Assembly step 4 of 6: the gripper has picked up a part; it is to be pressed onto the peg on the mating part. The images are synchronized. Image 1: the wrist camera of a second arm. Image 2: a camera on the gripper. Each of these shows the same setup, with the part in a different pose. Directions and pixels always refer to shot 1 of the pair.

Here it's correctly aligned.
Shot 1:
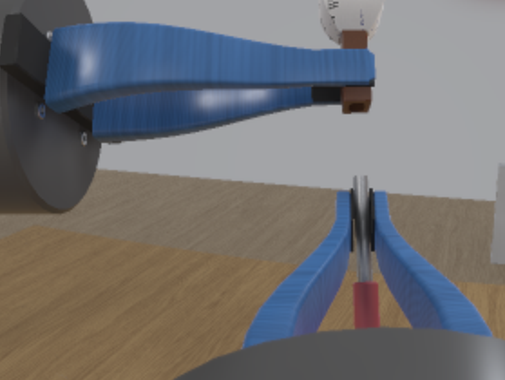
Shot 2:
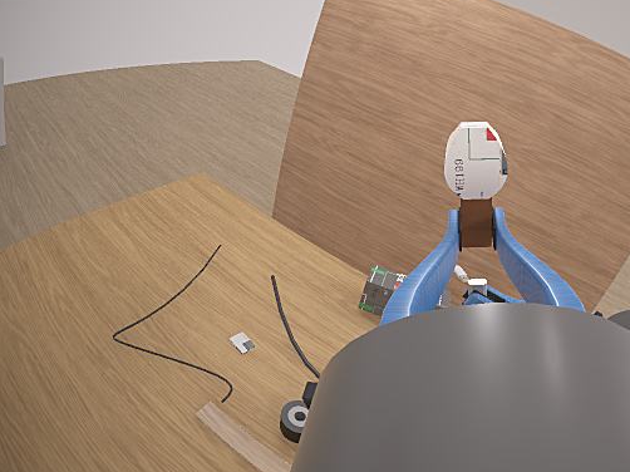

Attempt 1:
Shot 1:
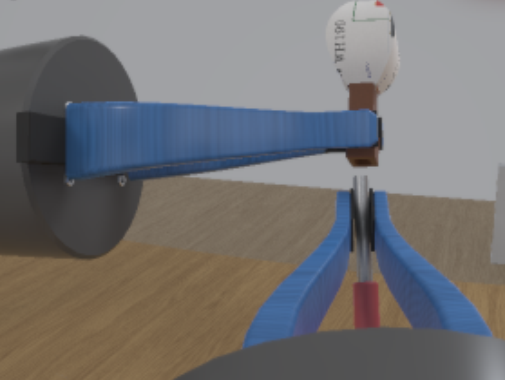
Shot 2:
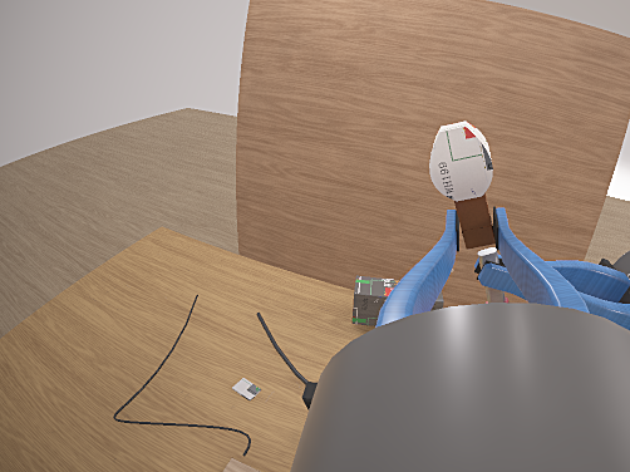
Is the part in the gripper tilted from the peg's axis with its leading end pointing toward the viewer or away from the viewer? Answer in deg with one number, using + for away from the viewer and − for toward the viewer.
-2
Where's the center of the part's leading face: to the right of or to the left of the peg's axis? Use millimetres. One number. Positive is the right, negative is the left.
1.0
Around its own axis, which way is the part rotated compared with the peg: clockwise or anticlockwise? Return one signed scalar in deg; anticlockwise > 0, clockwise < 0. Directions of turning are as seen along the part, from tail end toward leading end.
-12
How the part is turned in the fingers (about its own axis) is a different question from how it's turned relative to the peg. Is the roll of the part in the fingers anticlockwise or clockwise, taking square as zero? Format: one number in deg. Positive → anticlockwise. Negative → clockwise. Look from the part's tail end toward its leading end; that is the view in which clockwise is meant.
0
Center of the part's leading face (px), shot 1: (362, 162)
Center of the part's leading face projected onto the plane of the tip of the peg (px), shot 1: (363, 178)
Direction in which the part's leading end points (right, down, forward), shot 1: [-0.02, 0.98, -0.22]
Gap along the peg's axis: 5.0 mm

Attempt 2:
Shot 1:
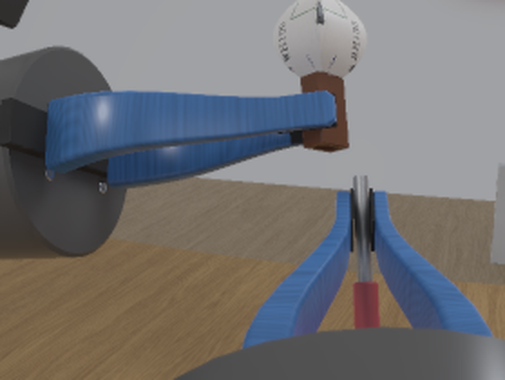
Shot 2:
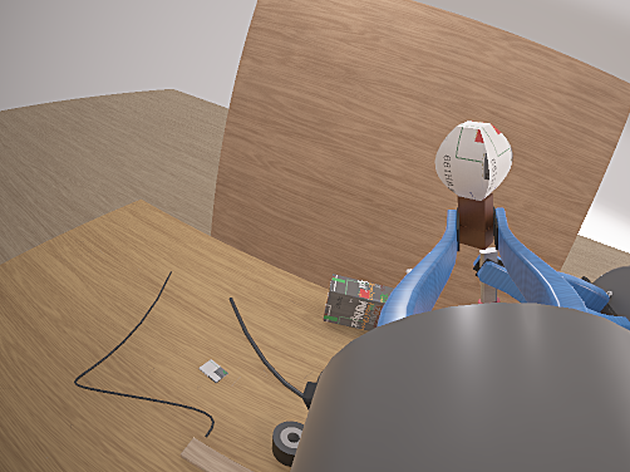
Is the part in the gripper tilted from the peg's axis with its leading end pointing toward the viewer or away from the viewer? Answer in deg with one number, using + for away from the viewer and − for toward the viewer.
0
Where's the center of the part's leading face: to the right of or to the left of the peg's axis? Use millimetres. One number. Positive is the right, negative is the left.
-9.9
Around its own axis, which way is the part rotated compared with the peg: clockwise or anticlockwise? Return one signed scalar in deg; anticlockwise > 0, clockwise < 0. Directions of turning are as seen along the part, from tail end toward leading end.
-44
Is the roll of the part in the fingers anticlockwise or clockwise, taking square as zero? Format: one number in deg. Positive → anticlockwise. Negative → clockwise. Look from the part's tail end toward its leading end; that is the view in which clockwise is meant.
-31
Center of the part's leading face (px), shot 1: (326, 148)
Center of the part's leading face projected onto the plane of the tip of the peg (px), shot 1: (327, 183)
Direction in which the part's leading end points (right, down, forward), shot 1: [0.07, 0.98, -0.19]
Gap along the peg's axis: 11.4 mm

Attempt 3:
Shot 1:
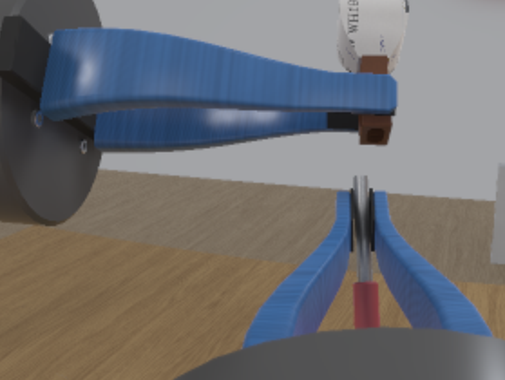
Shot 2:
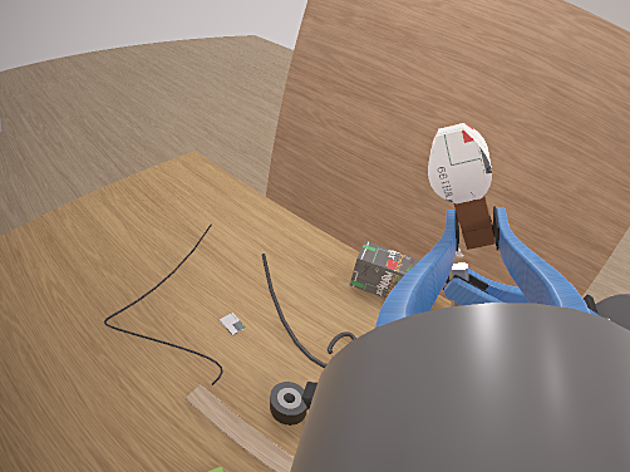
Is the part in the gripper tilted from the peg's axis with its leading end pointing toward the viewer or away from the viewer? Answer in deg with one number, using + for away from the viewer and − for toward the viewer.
-12
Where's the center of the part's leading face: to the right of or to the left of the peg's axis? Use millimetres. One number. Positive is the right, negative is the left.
5.1
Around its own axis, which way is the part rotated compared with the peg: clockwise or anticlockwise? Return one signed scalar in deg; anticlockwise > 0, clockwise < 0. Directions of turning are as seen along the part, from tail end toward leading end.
0
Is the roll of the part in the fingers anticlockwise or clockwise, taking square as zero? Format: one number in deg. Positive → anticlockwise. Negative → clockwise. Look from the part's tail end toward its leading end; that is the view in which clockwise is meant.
0
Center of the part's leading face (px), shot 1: (375, 135)
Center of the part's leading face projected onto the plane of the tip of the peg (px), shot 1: (377, 170)
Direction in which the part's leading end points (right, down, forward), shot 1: [0.02, 0.92, -0.39]
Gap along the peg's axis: 10.2 mm

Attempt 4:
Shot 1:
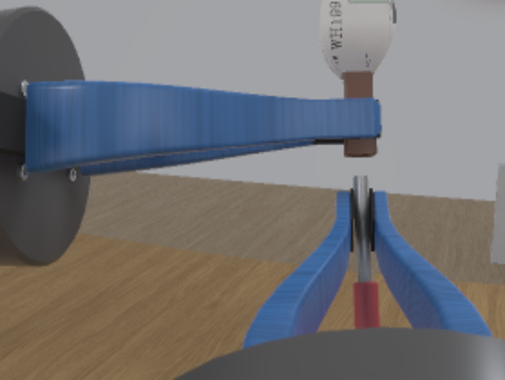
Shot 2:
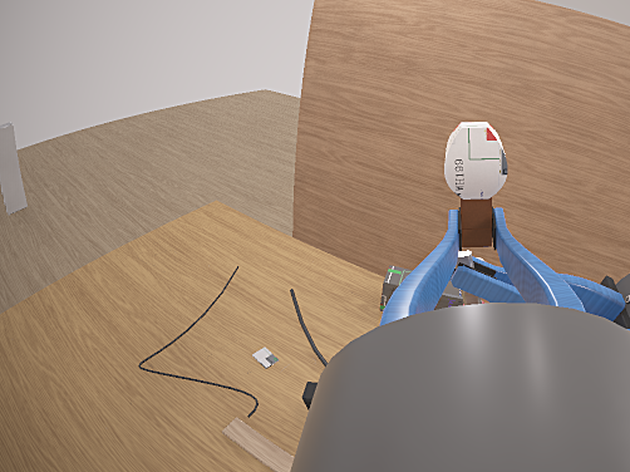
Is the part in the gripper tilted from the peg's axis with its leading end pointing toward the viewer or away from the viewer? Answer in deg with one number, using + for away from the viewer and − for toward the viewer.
9
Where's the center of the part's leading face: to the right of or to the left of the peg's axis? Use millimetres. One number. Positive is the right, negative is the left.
0.4
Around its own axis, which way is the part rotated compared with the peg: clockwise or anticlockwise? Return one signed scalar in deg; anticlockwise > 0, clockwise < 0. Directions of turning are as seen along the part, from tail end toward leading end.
0
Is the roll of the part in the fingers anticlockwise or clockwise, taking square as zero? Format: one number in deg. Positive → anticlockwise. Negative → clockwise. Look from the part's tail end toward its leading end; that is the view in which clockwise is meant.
0
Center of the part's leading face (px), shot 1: (360, 156)
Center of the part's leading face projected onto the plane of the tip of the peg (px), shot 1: (361, 173)
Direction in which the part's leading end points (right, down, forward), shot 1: [0.04, 1.00, -0.04]
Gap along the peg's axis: 4.9 mm

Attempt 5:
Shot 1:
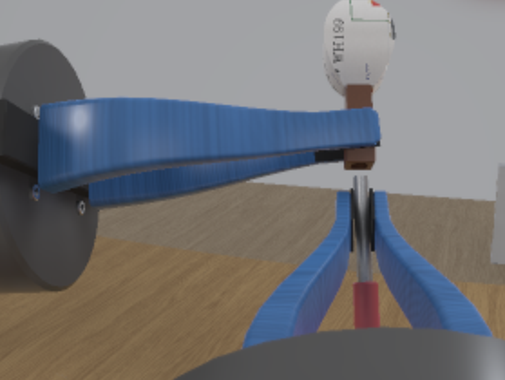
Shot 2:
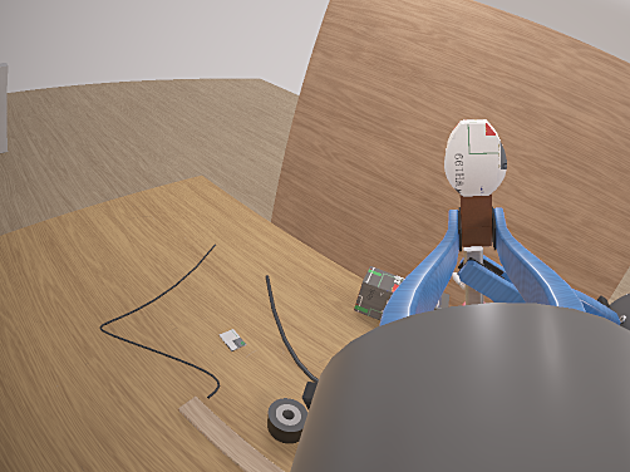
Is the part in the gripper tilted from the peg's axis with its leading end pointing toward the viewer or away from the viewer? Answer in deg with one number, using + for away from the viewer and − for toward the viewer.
0
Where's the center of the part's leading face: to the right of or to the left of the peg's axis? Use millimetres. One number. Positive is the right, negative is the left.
0.0
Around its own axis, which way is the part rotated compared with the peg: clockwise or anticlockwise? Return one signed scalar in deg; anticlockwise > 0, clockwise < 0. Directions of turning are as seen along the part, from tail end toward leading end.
0
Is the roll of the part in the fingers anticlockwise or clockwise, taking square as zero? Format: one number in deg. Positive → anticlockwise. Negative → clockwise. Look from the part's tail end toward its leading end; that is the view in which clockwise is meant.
0
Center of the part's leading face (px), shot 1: (359, 166)
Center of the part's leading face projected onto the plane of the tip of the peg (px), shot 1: (359, 176)
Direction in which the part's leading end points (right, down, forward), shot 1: [0.02, 0.98, -0.19]
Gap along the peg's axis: 3.2 mm
